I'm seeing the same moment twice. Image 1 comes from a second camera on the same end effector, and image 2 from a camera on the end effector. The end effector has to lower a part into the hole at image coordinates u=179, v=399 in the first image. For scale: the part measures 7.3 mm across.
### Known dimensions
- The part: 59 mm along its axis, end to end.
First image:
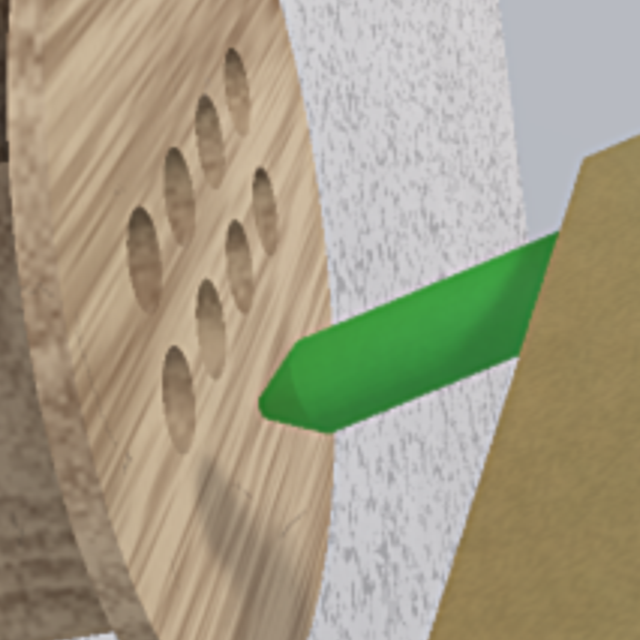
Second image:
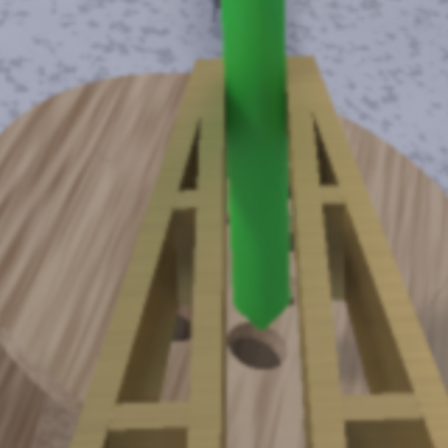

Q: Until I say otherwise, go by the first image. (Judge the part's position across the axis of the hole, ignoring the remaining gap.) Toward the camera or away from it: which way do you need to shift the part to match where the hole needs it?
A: Away
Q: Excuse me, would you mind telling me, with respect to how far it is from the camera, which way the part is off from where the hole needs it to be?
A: Too near the camera
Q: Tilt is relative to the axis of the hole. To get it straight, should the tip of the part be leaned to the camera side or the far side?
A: Lean it 9° to the camera side.
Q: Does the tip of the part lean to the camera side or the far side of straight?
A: It leans to the far side, by 9°.
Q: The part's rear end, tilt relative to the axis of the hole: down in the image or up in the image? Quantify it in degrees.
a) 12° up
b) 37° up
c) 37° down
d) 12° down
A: a
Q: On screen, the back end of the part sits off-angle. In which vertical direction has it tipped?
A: Up
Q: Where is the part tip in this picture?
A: (264, 407)
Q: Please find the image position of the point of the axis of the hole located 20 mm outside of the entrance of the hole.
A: (434, 357)
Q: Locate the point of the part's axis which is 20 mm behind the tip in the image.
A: (502, 308)
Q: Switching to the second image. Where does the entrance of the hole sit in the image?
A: (257, 345)
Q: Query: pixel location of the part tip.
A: (262, 324)
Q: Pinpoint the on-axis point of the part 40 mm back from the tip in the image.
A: (254, 56)
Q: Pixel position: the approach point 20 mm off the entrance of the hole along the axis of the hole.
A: (295, 226)
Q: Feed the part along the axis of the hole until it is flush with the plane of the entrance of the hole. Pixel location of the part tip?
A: (247, 370)
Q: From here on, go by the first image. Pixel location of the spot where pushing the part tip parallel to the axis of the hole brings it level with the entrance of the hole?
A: (164, 424)
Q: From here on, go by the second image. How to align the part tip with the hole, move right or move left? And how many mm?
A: 0 mm
